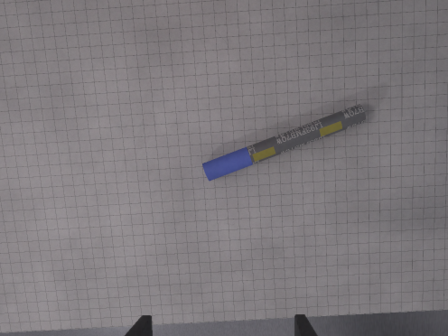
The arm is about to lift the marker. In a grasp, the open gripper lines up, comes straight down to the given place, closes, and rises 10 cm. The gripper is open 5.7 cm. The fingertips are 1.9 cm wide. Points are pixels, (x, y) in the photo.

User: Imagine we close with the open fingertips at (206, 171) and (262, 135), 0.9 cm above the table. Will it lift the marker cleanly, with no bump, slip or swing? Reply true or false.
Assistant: false
